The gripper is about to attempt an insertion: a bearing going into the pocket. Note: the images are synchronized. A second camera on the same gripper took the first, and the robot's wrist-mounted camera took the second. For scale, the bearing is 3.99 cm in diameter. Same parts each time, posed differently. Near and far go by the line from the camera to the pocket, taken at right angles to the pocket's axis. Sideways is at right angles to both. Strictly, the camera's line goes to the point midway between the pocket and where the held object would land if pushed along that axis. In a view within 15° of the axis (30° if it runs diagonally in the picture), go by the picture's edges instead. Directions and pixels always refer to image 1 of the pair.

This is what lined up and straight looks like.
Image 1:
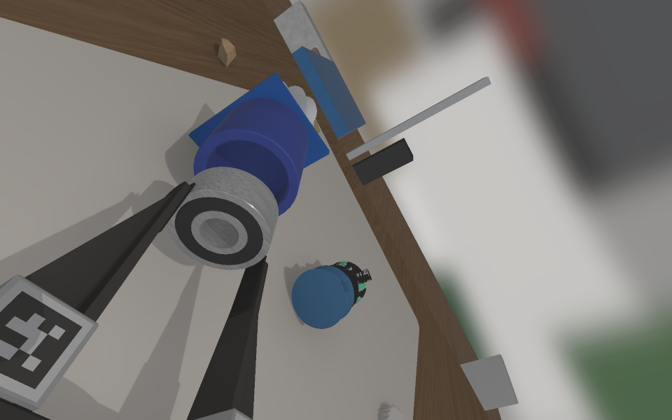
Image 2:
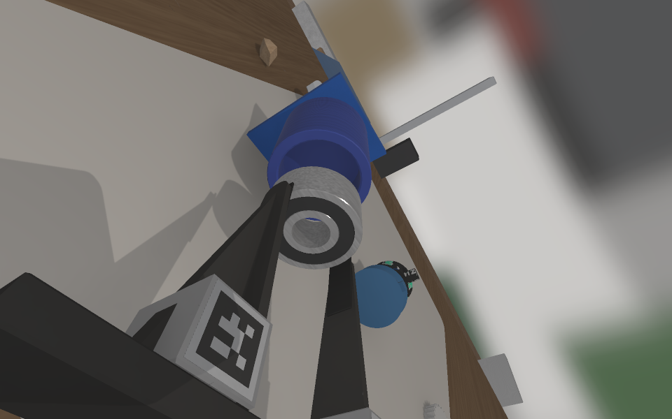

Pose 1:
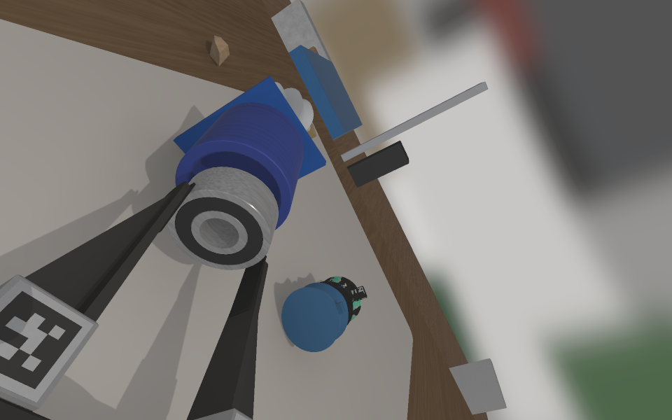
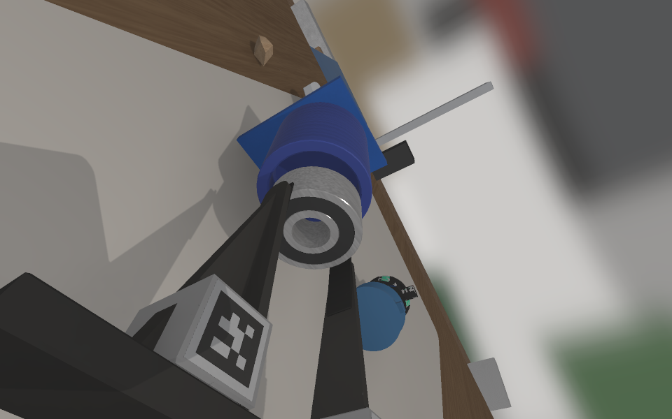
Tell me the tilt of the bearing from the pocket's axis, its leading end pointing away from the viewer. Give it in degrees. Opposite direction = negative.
0

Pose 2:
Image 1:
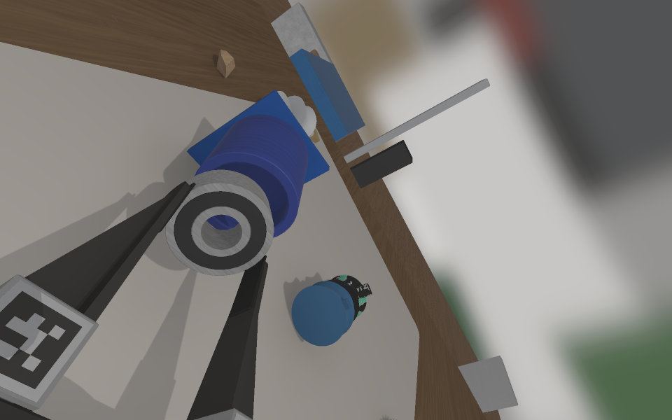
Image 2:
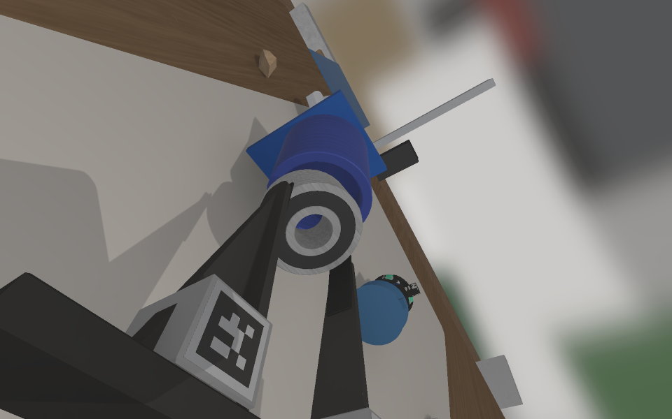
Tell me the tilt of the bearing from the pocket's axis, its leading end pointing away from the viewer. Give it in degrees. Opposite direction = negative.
18

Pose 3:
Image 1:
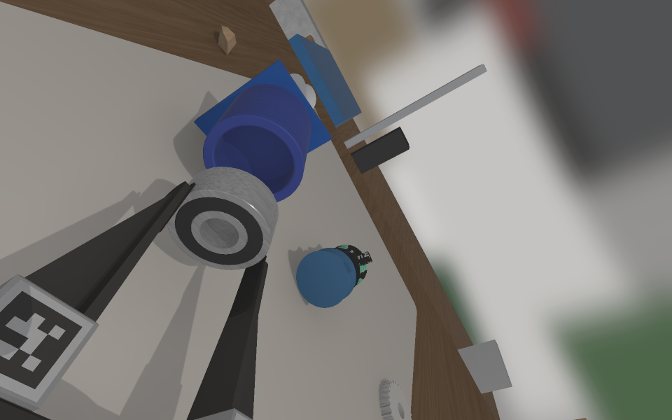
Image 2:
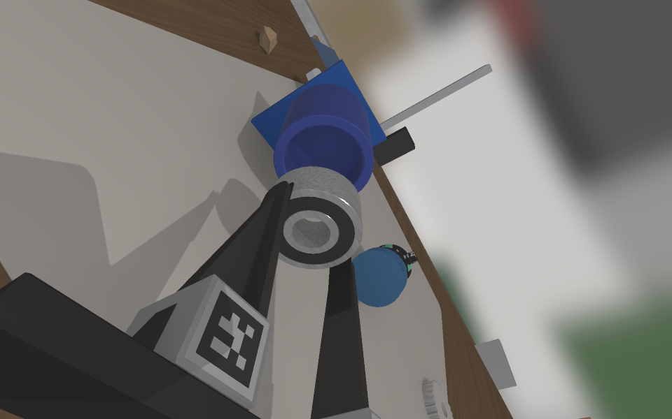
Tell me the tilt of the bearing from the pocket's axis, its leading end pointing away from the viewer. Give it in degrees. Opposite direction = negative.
1
